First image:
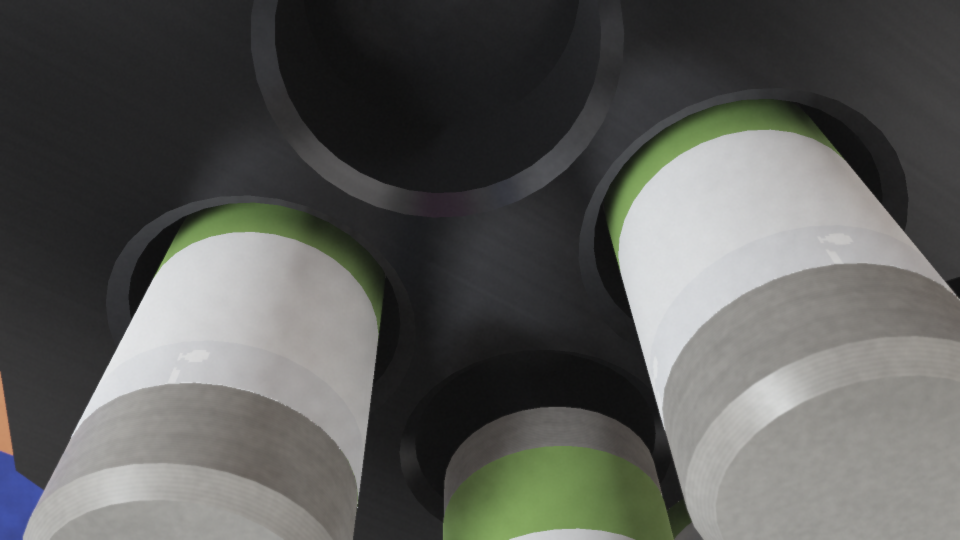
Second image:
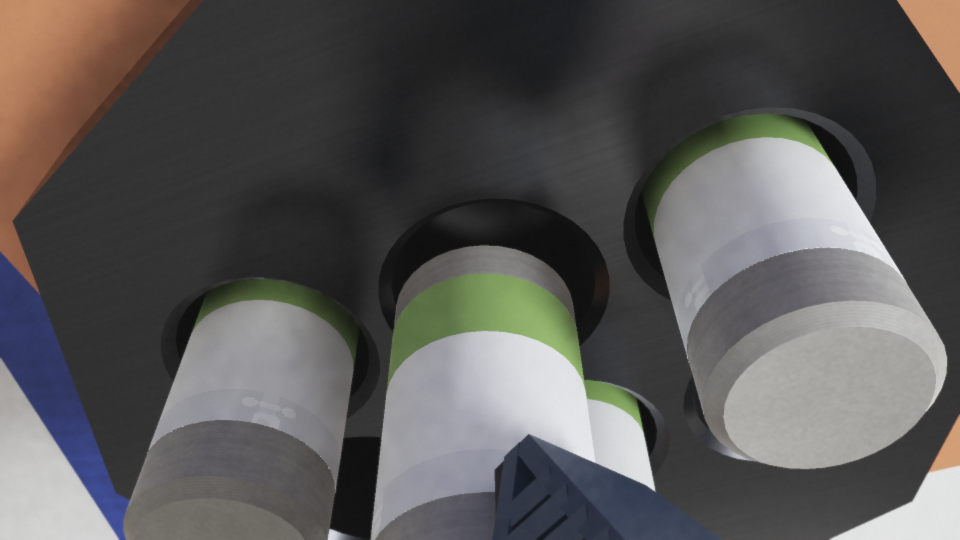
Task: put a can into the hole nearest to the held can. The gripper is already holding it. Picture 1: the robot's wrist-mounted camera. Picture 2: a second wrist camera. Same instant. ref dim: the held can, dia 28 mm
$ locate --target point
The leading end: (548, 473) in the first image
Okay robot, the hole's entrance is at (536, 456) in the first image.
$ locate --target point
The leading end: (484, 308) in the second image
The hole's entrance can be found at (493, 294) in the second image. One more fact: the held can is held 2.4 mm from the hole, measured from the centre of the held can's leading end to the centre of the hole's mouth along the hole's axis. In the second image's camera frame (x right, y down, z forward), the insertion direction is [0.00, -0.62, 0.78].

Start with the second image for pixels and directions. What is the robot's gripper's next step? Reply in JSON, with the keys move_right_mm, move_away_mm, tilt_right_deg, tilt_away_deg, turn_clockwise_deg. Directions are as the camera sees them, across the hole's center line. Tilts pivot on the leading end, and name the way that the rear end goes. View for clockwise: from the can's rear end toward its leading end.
{"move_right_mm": 1.5, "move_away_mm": -0.7, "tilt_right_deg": 0, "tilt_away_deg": 0, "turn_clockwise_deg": 0}
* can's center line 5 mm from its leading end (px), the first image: (551, 502)
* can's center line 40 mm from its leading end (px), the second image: (487, 520)
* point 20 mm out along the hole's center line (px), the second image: (496, 384)
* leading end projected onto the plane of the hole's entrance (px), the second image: (484, 298)
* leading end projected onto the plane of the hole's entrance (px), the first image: (546, 460)
